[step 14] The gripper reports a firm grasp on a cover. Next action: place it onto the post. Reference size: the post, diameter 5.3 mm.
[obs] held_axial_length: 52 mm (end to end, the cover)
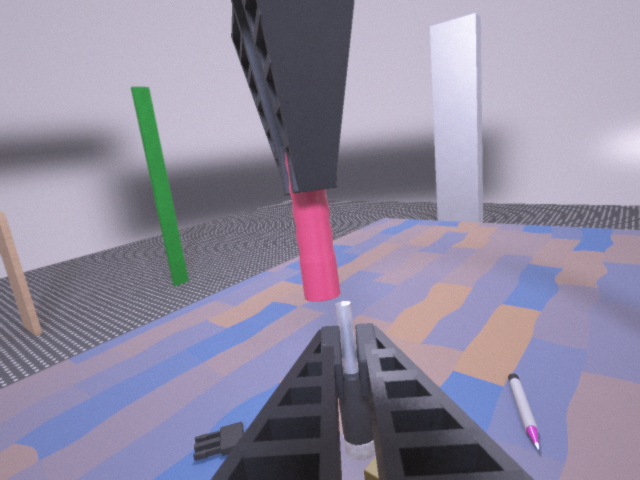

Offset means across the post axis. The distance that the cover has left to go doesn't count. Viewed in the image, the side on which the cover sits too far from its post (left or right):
Left

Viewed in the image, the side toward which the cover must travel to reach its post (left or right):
Right

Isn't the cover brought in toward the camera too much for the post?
No
